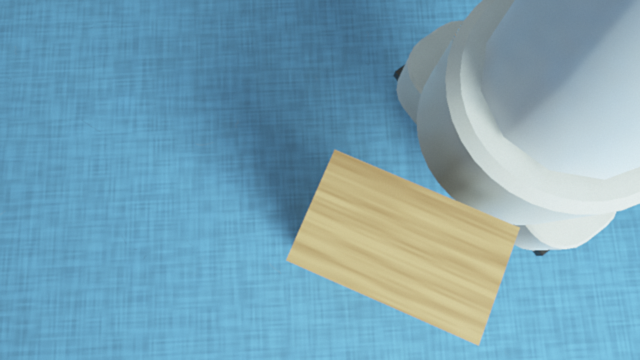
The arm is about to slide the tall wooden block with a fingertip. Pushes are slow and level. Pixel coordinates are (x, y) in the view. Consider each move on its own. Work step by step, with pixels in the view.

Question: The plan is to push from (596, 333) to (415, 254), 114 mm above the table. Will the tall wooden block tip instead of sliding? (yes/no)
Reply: Center of mass: (373, 249)
The push is 114 mm up, and the edge of the base is 26 mm past the center of mass.
Tipping takes table friction over about 0.2, and most tables have more.
Answer: yes

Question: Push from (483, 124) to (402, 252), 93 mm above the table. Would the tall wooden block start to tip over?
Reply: Center of mass: (373, 249)
The push is 93 mm up, and the edge of the base is 18 mm past the center of mass.
Tipping takes table friction over about 0.2, and most tables have more.
Answer: Yes.
